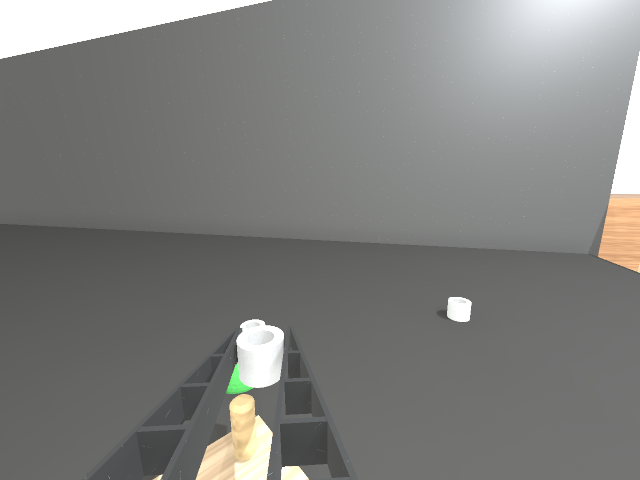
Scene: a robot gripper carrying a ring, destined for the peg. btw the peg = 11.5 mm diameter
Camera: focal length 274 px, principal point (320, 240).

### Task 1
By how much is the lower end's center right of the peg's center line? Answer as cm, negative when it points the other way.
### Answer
1.0
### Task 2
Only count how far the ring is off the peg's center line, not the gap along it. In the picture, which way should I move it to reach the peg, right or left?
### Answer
left
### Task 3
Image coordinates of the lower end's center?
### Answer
(262, 371)
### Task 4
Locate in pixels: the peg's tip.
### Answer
(241, 399)
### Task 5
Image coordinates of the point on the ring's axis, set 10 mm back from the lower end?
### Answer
(261, 352)
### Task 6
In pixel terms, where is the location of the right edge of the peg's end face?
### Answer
(249, 398)
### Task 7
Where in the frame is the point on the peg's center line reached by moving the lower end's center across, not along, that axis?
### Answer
(239, 374)
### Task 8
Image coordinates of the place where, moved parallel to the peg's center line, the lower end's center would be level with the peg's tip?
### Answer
(264, 396)
